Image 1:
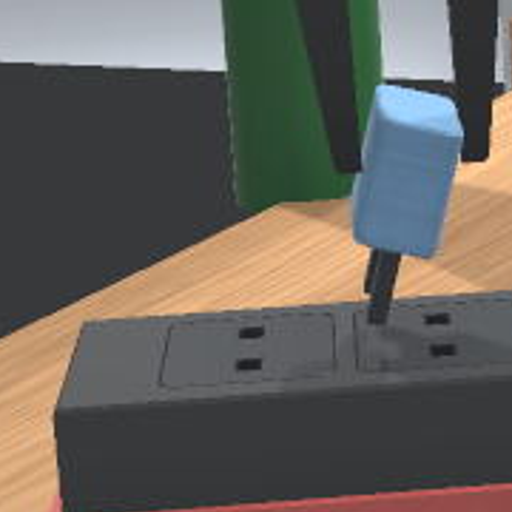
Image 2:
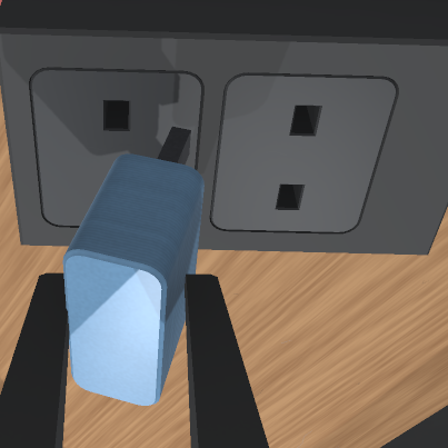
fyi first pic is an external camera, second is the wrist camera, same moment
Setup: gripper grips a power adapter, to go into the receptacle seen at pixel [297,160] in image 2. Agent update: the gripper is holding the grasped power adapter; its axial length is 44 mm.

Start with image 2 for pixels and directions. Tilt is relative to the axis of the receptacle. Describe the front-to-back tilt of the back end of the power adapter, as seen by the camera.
Leaning toward the camera

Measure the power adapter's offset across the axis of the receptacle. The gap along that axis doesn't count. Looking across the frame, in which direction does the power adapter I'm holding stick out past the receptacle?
To the left.

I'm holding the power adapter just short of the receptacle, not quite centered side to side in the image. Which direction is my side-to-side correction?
Rightward.

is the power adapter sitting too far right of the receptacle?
no

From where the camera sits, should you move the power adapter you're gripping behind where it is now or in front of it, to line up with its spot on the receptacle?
Behind

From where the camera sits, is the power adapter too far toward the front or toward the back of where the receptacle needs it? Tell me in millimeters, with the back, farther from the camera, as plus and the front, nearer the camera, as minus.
-5.2 mm

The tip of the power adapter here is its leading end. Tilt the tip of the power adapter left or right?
Left
